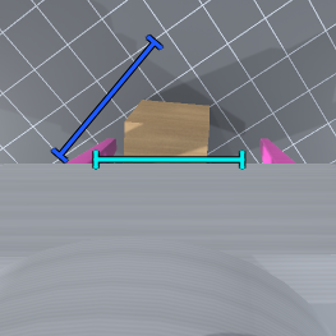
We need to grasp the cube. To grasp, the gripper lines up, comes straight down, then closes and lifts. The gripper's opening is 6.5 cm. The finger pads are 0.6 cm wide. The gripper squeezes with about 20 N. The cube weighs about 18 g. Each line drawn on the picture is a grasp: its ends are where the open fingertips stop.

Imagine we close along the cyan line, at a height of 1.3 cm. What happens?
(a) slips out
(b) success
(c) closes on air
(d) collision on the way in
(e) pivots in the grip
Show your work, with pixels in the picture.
Open fingertips: (95, 159) and (242, 159)
Way in: clear.
The fingers overlap it by 1.8 cm from their tips.
Width at the pads: 3.1 cm
Once gripped, the pads press on it about 5° from head-on.
Weight: about 18 g
Center of mass: (170, 147), 0.7 cm horizontally from the middle of where it's gripped
The pads can hold that.
Answer: b
